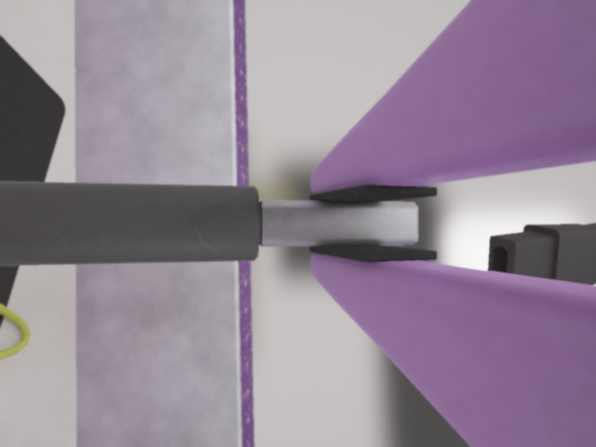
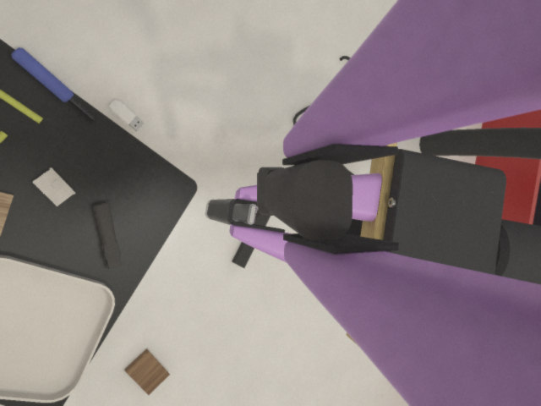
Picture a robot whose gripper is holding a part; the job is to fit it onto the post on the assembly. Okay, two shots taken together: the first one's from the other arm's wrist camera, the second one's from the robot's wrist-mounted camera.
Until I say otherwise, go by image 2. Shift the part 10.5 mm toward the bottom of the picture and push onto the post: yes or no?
No. Swing the part's tail end 8 degrees to the right and 4 degrees toward the top of the picture, pivoting on its leading end. Turn it 10 degrees clockwise, as seen from its tail end. Then make that move, and slide it straight on.
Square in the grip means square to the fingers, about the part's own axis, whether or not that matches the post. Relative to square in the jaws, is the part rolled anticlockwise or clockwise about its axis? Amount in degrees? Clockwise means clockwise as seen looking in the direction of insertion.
0 degrees
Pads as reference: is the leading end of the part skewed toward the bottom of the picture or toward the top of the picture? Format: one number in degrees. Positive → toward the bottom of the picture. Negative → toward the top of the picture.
-3
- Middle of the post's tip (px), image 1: (416, 223)
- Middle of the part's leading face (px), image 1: (499, 266)
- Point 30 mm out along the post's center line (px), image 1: (531, 223)
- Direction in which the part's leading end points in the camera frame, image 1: [-0.94, 0.09, -0.33]
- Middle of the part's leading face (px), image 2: (266, 189)
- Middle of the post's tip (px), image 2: (252, 214)
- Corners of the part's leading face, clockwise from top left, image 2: (257, 172), (276, 172), (276, 207), (256, 207)
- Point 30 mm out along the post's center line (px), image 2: (272, 216)
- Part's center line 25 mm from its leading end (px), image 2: (278, 192)
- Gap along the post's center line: 22.7 mm
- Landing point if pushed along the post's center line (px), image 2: (252, 191)
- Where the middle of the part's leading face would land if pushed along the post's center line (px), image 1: (412, 269)
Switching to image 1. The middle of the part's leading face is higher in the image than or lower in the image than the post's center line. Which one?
Lower
